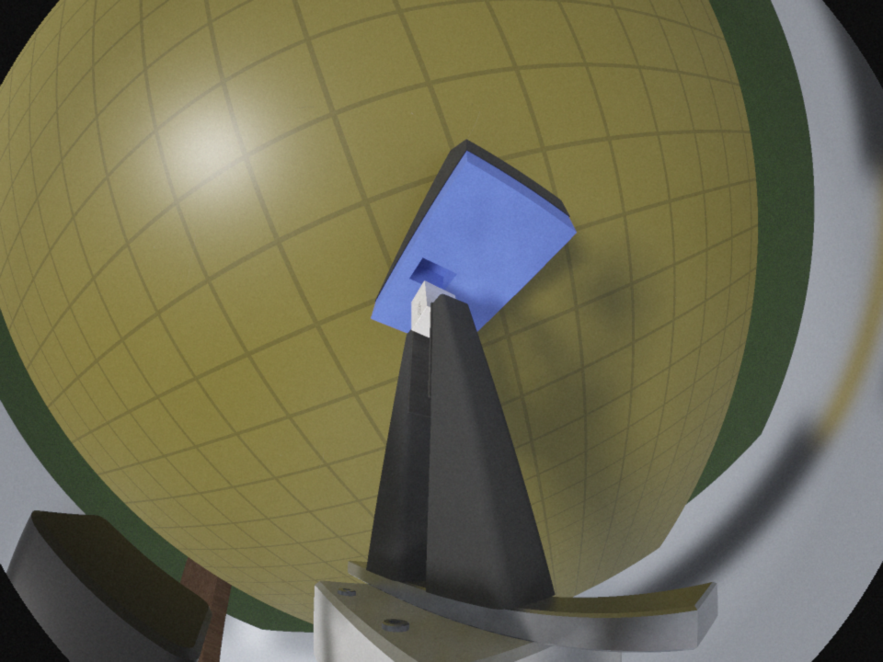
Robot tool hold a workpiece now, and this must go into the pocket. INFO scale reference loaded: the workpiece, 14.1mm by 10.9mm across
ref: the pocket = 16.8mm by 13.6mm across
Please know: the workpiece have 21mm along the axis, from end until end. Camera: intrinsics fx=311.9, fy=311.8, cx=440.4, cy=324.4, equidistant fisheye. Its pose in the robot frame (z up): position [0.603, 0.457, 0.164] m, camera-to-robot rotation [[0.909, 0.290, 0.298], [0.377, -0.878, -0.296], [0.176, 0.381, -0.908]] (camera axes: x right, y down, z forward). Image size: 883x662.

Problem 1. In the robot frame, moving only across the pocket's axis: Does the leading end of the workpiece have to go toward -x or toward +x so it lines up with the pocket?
-x
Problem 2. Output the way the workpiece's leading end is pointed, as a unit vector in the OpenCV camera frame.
[-0.08, -0.54, 0.84]
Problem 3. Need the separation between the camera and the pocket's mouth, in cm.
13.7 cm
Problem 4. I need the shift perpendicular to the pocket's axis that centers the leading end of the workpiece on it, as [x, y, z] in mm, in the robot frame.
[-1.4, -0.2, -0.2]
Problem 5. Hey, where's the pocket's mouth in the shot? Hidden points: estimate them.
[432, 276]
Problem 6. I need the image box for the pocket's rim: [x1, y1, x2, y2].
[409, 257, 457, 293]
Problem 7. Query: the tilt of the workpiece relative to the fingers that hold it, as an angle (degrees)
19 degrees
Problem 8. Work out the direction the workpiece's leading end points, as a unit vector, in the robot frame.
[0.02, 0.19, -0.98]
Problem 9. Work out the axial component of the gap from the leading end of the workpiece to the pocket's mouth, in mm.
13.8 mm
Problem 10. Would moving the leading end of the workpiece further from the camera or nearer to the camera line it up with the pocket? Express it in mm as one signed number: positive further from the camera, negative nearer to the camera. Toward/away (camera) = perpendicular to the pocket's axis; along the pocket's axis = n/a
-0.1
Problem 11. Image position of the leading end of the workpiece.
[433, 298]
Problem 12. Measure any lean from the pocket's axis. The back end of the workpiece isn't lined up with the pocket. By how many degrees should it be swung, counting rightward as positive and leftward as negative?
-7°
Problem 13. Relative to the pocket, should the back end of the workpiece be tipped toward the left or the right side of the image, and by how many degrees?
Toward the left side, 7 degrees
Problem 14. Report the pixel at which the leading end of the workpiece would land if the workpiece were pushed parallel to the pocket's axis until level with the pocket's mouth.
[435, 276]
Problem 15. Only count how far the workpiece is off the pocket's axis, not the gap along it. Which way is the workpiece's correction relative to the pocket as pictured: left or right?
Left
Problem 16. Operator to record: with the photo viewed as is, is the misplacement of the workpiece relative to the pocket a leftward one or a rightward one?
Rightward
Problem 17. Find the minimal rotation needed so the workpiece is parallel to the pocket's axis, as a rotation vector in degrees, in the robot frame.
[18, -1, 0]
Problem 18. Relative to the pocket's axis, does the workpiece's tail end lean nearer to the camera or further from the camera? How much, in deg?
nearer, 17 degrees
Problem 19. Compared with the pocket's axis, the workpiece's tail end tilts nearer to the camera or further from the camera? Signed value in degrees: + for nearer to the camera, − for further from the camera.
17
